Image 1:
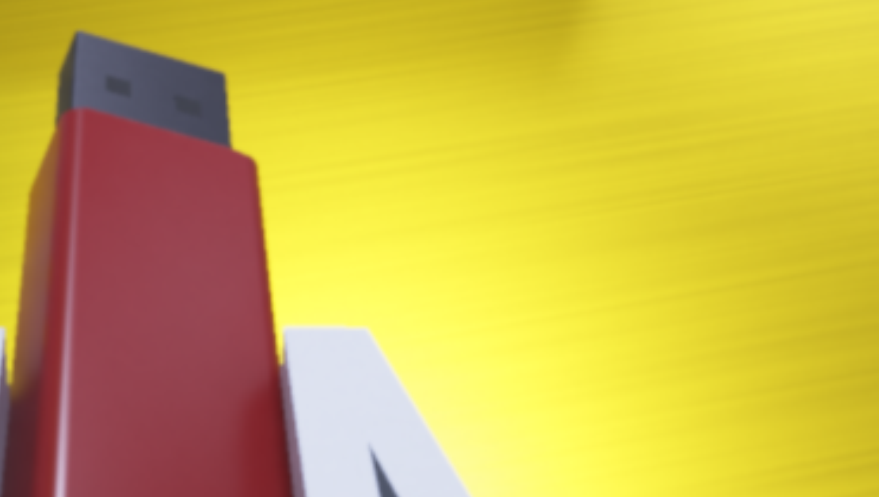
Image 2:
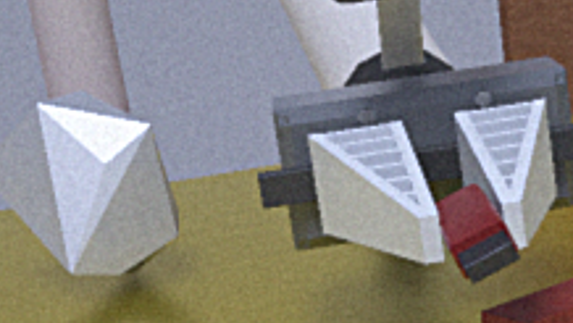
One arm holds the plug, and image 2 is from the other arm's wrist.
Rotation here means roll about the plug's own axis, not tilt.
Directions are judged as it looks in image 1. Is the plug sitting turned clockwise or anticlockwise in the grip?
Clockwise
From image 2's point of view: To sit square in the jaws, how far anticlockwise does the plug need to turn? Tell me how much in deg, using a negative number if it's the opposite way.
-19.8
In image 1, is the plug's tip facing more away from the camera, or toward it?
Away
